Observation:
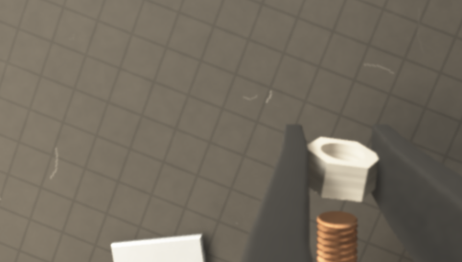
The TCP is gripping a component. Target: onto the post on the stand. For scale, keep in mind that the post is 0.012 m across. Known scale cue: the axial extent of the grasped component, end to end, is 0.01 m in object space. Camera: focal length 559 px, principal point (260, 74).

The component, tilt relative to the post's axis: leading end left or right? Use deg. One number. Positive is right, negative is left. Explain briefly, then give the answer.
Leading end at (337, 184)
10 mm back along its center line: (342, 152)
If it were straight, that would be at (337, 150)
The difference has a component of 5.8 px right
At about 3.53 px/mm, that's 5.8 / 3.53 = 1.6 mm
Its tail end leans asin(1.6 / 10) = 9° that way, so its leading end points left
Answer: -9
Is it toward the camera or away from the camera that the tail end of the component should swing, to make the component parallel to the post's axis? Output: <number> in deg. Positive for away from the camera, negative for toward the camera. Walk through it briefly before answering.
Leading end at (337, 184)
10 mm back along its center line: (342, 152)
If it were straight, that would be at (337, 150)
The difference has a component of 1.0 px toward the camera
At about 0.85 px/mm, that's 1.0 / 0.85 = 1.2 mm
Its tail end leans asin(1.2 / 10) = 7° that way, so its leading end points away from the camera
Answer: 7
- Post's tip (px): (337, 217)
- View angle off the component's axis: 66°
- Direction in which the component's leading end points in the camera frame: [-0.14, 0.96, 0.25]
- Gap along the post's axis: 9.3 mm
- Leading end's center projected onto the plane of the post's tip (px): (336, 215)
